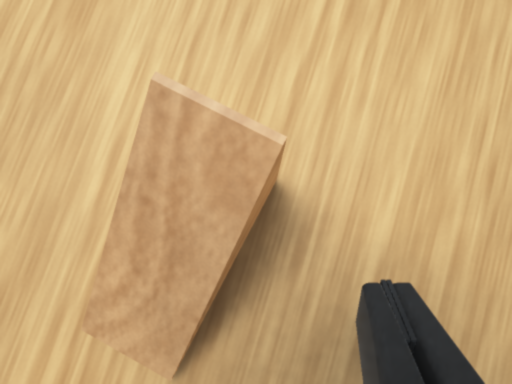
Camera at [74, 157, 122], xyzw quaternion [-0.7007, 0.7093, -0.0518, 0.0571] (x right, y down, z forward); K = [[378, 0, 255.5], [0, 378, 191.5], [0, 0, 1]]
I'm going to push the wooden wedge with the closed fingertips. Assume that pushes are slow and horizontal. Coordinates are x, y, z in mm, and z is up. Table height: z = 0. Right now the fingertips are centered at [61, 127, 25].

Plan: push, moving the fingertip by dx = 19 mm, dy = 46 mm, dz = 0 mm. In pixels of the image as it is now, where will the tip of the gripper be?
[198, 225]

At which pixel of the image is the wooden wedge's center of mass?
[190, 219]

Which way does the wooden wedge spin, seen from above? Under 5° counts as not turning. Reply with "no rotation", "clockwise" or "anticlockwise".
no rotation

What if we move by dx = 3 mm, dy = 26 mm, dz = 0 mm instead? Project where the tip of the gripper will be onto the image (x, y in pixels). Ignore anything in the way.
[274, 287]

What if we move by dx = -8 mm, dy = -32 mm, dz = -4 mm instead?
[501, 328]

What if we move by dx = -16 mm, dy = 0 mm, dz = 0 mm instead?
[385, 366]
